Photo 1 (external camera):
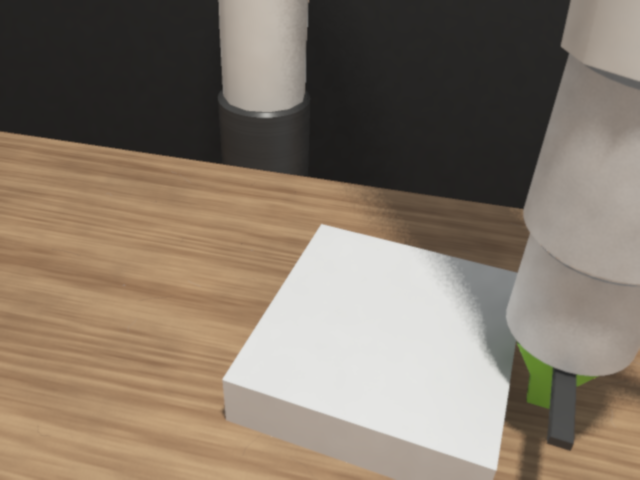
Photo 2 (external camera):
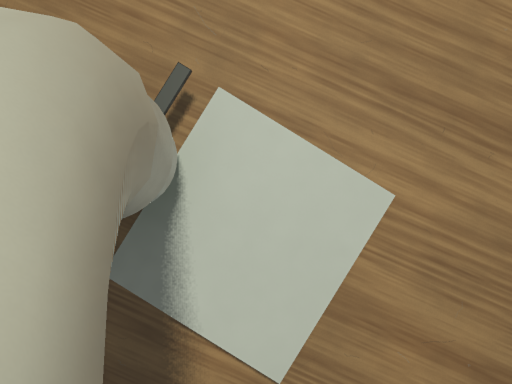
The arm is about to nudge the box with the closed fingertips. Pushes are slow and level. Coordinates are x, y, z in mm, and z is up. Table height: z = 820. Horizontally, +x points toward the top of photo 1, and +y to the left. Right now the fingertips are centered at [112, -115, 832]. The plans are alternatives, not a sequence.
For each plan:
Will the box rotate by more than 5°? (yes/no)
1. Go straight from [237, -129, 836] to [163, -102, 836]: yes
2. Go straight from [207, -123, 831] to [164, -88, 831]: yes
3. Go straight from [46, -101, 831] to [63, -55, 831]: yes
